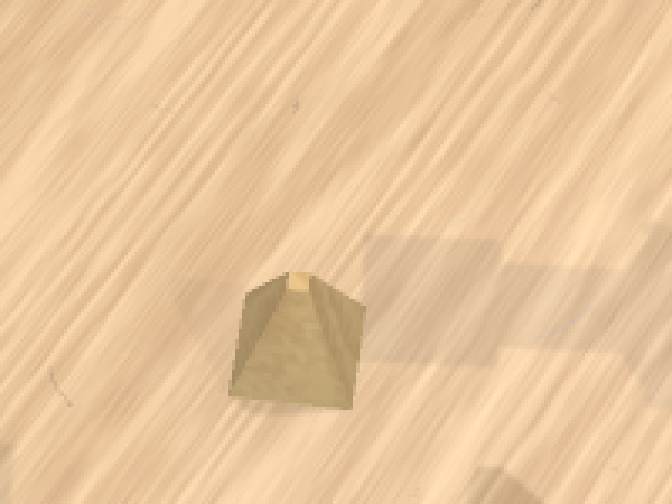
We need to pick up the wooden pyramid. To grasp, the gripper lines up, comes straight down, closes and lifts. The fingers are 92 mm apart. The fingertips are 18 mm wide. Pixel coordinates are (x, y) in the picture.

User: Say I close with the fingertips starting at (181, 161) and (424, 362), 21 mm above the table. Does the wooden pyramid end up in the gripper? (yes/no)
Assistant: no
